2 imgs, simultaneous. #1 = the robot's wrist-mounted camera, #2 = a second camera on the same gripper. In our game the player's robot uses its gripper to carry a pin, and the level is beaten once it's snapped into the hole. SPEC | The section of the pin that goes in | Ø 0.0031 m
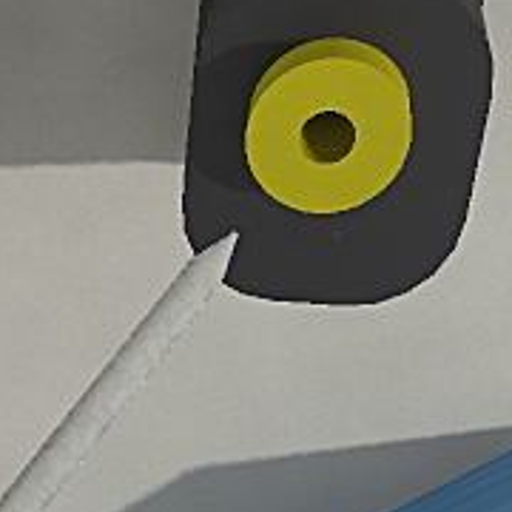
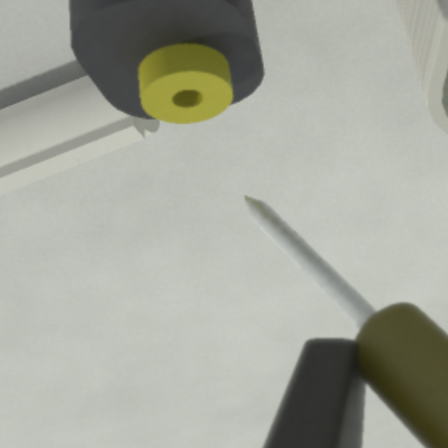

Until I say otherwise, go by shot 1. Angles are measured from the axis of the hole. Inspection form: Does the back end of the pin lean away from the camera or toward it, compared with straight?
The back end leans 24° away from the camera.
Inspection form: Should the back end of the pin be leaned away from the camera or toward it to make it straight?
The back end should be leaned 24° toward the camera.
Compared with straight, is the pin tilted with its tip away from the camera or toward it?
It's tilted with its tip toward the camera.
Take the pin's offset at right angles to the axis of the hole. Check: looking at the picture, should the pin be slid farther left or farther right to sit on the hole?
Farther right
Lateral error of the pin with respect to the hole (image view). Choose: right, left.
Left
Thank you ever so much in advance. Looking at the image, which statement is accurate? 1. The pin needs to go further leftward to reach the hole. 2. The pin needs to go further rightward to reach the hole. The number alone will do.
2
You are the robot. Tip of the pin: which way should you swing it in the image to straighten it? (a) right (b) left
b
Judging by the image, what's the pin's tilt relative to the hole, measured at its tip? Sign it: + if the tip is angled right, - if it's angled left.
26°
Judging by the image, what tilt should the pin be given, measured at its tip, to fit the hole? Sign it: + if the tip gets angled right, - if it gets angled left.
-26°
